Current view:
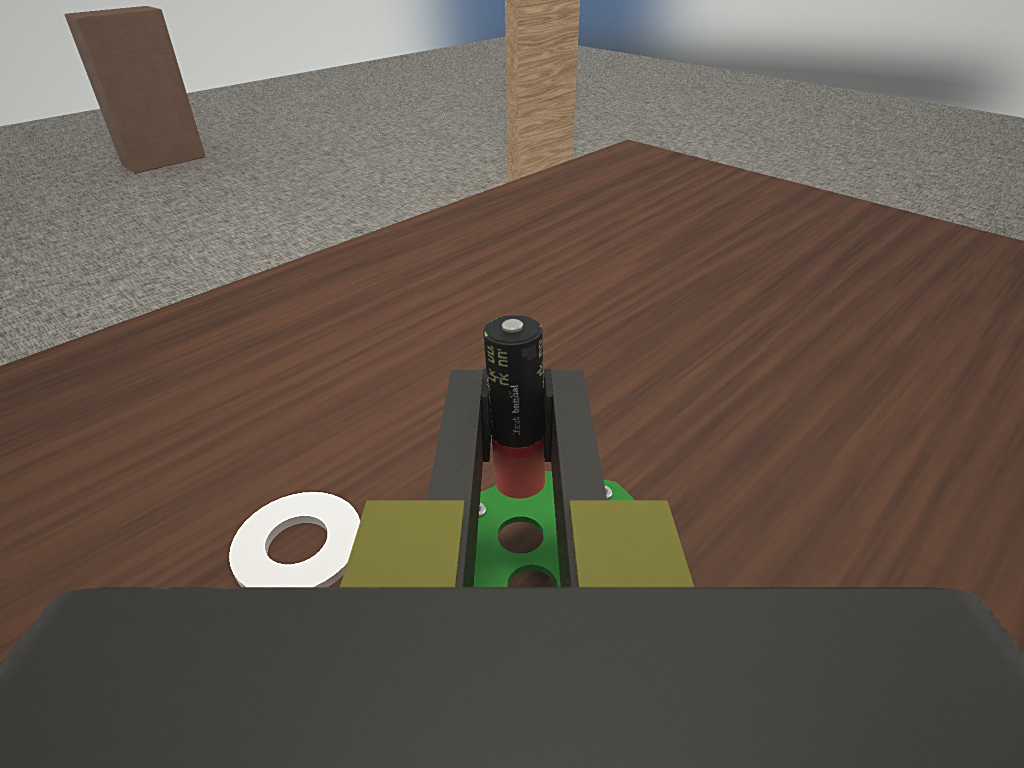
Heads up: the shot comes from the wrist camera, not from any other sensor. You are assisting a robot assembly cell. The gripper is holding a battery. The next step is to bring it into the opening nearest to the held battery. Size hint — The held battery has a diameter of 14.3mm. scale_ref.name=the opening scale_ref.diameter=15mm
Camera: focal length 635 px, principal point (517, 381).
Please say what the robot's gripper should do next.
Tilt the battery's top 3.1° toward the viewer, pivoting on its tip. Shift the battery 5.4 mm away from the viewer. Then slide it straight in.

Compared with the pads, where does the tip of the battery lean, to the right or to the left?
right

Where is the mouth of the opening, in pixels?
(520, 534)

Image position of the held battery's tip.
(520, 481)

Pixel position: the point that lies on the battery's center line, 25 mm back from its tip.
(516, 411)

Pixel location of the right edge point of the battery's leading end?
(545, 481)

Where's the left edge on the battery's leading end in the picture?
(495, 482)

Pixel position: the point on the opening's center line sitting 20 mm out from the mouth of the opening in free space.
(520, 491)

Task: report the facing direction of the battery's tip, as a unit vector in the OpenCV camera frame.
[0.04, 0.83, 0.56]

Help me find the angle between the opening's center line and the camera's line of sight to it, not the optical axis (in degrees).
39.3

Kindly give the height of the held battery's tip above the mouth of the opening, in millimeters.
29.6

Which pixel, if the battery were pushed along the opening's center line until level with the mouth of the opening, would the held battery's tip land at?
(520, 548)

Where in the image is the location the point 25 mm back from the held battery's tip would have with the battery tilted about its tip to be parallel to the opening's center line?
(520, 414)
